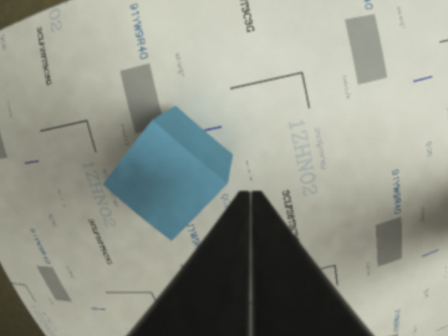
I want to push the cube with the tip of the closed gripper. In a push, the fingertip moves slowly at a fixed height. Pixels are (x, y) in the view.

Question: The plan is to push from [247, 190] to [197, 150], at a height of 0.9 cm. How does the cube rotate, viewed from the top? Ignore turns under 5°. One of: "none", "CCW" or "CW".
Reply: CCW

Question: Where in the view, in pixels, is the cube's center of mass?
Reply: [172, 169]

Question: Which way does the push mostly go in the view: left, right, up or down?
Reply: left
